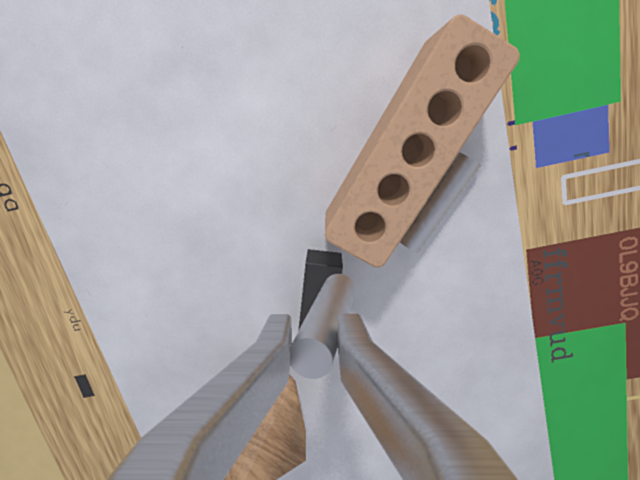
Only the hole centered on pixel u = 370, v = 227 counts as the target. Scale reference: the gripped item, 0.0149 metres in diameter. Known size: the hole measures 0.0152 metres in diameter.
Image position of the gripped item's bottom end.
(339, 289)

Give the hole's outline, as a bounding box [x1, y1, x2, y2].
[354, 212, 385, 242]

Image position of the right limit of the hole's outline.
(385, 224)

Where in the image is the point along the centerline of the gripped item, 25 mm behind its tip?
(329, 312)

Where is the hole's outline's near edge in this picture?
(367, 212)

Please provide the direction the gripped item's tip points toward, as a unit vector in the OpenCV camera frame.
[0.24, -0.27, 0.93]

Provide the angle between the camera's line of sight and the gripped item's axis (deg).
24

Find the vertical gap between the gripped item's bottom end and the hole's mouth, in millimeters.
18.6

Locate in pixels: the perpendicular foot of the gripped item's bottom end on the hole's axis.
(374, 237)

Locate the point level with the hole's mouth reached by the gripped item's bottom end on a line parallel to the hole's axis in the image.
(338, 274)

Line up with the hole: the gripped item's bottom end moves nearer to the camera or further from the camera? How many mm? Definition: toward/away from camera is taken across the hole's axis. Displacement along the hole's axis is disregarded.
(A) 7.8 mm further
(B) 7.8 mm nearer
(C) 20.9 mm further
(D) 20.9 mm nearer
D

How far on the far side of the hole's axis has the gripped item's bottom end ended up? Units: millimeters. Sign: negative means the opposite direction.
20.9

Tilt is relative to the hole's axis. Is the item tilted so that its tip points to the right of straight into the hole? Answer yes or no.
yes

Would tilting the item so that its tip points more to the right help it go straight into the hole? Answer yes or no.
no
